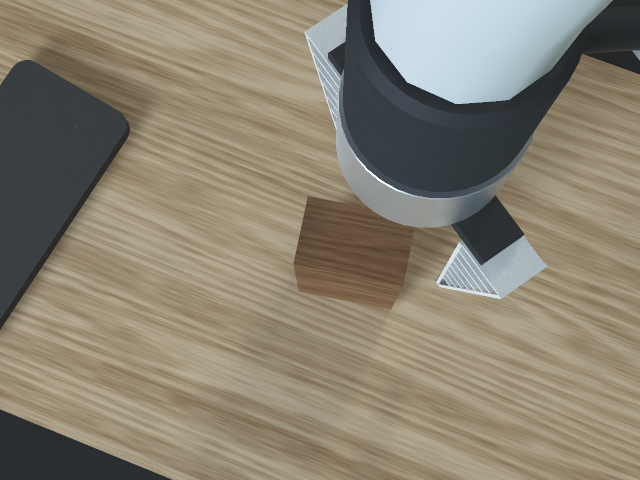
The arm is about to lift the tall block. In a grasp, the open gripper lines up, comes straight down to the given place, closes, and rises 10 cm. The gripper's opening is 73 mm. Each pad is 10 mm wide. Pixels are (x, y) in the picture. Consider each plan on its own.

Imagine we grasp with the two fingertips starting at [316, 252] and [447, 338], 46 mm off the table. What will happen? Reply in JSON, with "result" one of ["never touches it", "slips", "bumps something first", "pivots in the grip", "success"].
{"result": "bumps something first"}

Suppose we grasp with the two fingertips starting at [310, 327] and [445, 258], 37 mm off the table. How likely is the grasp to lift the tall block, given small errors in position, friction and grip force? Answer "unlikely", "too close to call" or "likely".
unlikely

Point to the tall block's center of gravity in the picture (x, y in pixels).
[352, 257]

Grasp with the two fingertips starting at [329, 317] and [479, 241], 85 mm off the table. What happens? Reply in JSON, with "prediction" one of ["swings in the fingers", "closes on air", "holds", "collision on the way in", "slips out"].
{"prediction": "closes on air"}

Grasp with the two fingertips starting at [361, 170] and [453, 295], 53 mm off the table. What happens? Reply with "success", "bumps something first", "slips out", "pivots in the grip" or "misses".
slips out

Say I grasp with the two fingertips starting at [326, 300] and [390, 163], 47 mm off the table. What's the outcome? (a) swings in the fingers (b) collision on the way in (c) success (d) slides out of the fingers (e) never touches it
c

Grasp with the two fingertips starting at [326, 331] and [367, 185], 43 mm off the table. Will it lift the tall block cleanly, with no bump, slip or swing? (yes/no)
yes

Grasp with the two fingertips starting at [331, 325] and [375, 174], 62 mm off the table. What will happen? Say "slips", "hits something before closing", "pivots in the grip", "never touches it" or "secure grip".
secure grip

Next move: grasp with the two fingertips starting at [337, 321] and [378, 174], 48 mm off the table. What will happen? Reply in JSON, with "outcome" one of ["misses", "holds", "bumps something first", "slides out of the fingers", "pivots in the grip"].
{"outcome": "holds"}

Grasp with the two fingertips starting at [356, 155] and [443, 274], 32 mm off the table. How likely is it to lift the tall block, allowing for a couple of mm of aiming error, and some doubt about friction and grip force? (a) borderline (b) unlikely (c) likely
b

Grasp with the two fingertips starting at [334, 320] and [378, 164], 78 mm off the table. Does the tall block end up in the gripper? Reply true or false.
true

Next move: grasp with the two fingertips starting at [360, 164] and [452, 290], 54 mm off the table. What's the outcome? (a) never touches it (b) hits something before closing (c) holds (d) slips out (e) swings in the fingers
d
